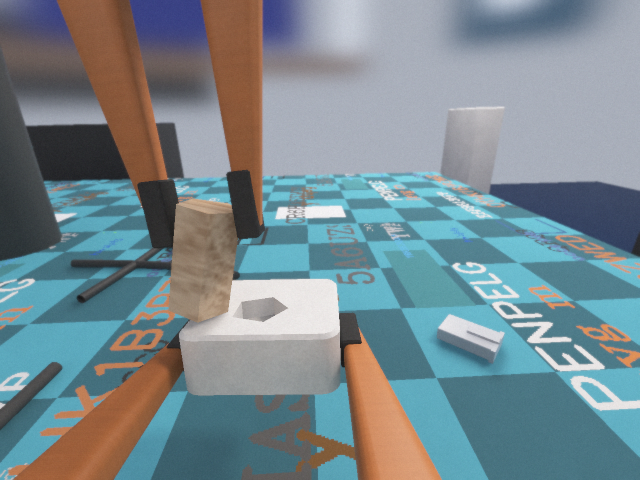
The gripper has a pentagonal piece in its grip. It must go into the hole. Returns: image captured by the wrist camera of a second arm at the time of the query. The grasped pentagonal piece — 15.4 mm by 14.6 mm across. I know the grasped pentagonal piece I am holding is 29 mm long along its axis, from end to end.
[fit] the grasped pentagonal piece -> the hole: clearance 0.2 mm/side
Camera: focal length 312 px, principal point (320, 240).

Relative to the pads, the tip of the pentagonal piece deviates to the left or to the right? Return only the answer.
Left
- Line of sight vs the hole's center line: 64°
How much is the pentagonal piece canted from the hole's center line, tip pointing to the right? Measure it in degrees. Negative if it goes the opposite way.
-12
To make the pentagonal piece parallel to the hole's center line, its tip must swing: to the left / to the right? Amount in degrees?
Right, 12°
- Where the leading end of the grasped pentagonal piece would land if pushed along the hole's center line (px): (200, 313)
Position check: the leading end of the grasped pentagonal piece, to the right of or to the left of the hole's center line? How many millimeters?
Left, 16.3 mm
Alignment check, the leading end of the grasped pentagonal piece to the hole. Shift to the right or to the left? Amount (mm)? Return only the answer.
Right, 16.3 mm
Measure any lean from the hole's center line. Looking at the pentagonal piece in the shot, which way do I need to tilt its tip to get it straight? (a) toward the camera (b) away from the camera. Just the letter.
a
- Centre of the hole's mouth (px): (260, 308)
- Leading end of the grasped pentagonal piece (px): (199, 306)
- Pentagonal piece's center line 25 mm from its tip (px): (208, 221)
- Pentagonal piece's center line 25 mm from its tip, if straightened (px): (188, 219)
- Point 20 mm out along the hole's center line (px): (254, 241)
